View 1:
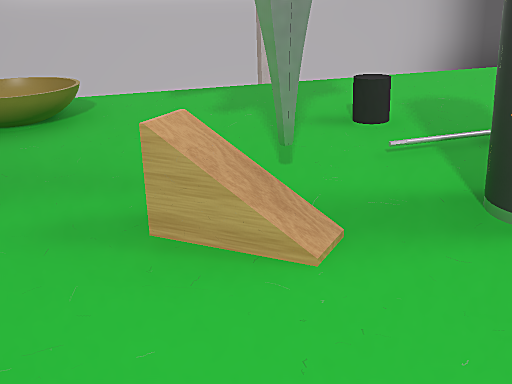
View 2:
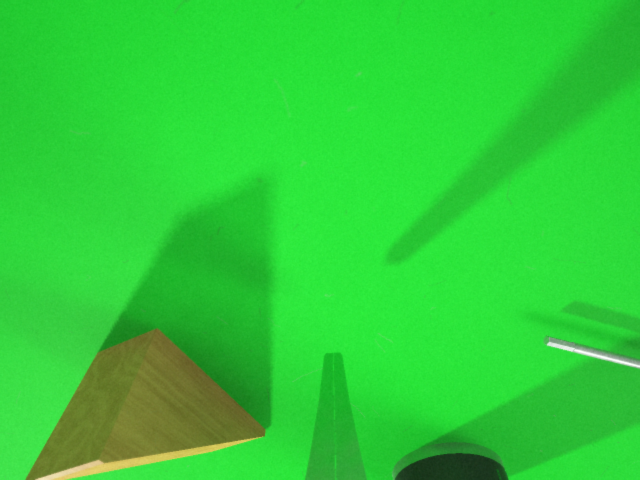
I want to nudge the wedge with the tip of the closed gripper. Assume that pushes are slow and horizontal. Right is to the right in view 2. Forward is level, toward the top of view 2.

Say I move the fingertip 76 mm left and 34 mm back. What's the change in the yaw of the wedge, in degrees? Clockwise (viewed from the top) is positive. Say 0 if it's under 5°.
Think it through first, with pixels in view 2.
The push goes from (333, 356) to (116, 419).
In view 2, it goes mostly left.
The center of mass is at (158, 417). Projected to the push's height, it's at (156, 423).
The push's line passes above the center of mass.
Pushing left, above the center of mass, turns it counterclockwise.
Answer: -36

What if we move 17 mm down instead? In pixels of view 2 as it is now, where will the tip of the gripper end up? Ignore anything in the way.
(332, 316)

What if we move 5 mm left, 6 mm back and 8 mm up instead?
(317, 391)

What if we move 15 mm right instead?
(382, 357)

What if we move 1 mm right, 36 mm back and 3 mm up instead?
(335, 432)

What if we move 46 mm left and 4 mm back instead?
(187, 364)
